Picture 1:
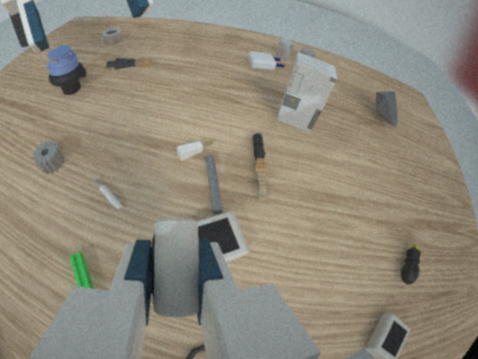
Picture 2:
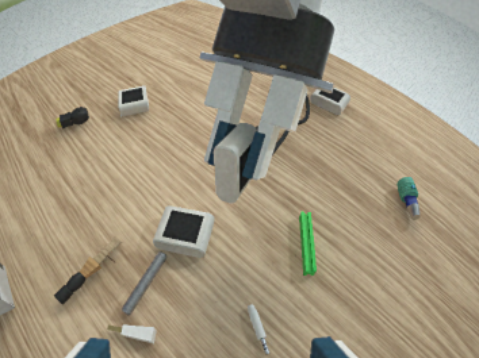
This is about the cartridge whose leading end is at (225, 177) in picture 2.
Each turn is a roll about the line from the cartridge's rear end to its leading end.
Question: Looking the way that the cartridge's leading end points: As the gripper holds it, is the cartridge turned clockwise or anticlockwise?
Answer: clockwise
